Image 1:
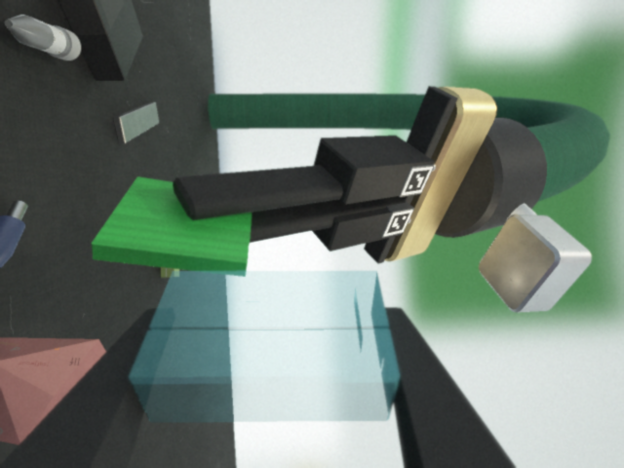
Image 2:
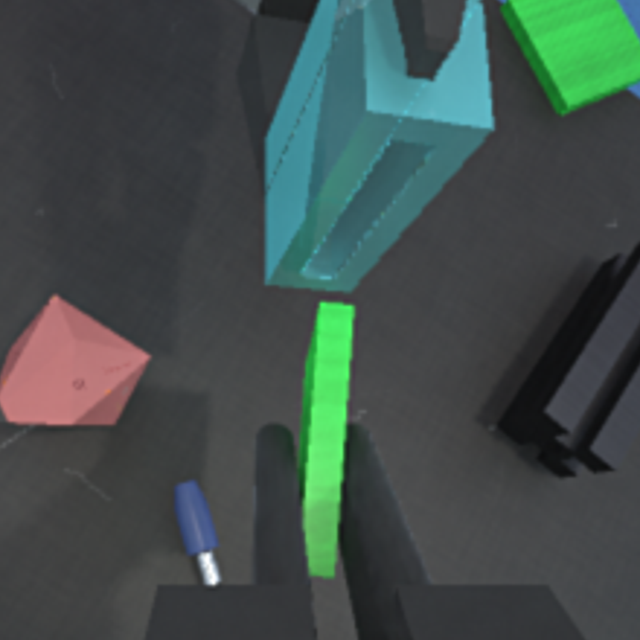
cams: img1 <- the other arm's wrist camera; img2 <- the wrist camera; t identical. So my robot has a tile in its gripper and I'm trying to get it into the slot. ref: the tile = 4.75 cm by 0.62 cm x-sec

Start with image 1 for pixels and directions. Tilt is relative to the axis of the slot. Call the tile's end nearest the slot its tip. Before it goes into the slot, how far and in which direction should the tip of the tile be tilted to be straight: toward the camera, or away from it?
6° away from the camera
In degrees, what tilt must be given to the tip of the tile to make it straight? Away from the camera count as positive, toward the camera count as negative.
+6°
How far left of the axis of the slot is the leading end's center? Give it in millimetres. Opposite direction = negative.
+33.6
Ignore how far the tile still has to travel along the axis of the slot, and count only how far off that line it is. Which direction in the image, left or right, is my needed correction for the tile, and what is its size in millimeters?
Right, 33.6 mm
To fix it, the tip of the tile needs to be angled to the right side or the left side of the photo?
It needs to be angled to the left side.
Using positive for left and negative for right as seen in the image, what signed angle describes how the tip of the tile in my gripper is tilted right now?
-3°
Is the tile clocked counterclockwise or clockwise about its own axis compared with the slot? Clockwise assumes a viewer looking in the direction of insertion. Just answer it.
counterclockwise
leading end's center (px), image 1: x=172, y=261
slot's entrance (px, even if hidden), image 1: x=276, y=293
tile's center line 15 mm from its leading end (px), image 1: x=181, y=236
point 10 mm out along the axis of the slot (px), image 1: x=278, y=271
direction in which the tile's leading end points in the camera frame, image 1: [0.10, 0.54, -0.84]
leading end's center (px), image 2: x=326, y=337
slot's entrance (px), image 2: x=356, y=222
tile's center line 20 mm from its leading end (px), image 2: x=319, y=428
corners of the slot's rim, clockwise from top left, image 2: x=391, y=141, x=435, y=147, x=332, y=278, x=301, y=275
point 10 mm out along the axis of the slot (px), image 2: x=358, y=275
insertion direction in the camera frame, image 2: [0.00, -0.97, 0.24]
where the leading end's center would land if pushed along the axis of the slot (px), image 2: x=325, y=297
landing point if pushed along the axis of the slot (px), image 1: x=163, y=282
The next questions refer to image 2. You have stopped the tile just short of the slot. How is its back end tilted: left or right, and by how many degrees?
Left, 6°
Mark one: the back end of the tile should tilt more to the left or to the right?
right
